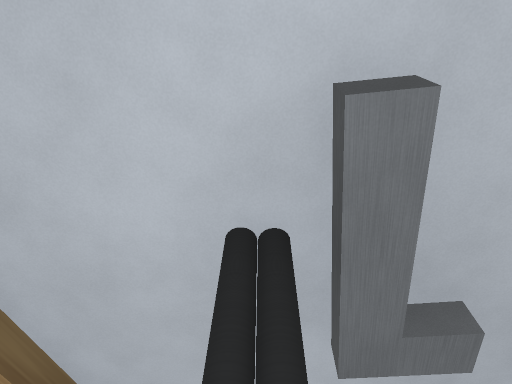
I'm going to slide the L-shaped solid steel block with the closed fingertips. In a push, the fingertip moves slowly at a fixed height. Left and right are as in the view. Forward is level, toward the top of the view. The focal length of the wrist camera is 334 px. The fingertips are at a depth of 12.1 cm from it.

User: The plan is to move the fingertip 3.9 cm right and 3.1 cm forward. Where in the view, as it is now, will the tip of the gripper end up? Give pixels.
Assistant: [381, 175]

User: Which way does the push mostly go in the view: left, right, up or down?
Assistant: right

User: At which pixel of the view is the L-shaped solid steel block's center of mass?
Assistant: [383, 273]

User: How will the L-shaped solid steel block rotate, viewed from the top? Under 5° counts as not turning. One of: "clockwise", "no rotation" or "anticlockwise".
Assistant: clockwise
